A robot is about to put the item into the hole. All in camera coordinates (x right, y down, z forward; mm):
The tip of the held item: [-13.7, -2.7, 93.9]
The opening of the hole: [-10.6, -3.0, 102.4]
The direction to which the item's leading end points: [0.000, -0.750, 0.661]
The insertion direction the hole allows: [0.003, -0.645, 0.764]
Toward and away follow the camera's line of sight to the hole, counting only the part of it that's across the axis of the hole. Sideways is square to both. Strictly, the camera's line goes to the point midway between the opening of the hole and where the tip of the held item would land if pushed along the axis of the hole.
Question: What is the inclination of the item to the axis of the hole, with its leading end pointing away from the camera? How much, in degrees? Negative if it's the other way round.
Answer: -8
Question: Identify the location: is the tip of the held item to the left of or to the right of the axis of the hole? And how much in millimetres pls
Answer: left, 4.1 mm
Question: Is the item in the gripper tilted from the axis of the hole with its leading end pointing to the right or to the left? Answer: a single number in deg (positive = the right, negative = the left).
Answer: -2
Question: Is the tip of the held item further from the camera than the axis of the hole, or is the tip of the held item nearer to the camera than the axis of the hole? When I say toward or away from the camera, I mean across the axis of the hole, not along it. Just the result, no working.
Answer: nearer
